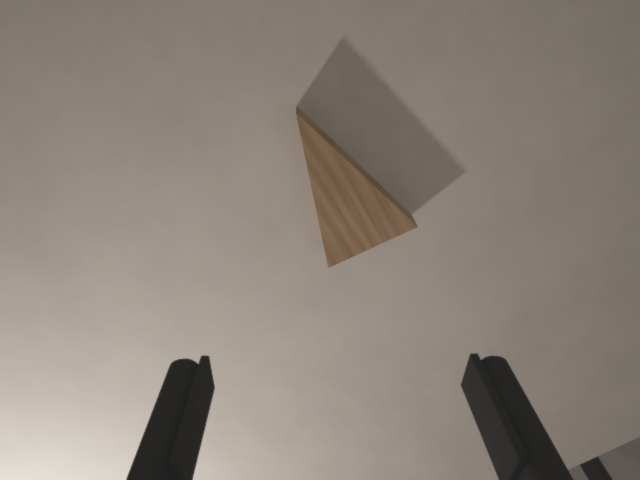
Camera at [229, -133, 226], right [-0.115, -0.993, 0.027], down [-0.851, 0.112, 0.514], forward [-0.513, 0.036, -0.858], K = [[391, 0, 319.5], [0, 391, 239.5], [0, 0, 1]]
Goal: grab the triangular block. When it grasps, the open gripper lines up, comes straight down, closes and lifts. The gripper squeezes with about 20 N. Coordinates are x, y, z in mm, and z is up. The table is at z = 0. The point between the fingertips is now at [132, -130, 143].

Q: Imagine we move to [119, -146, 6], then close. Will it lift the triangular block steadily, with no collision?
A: Yes

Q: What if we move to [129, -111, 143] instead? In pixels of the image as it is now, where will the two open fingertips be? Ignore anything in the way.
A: [155, 383] and [404, 381]

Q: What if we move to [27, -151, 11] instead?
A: [315, 320] and [421, 319]
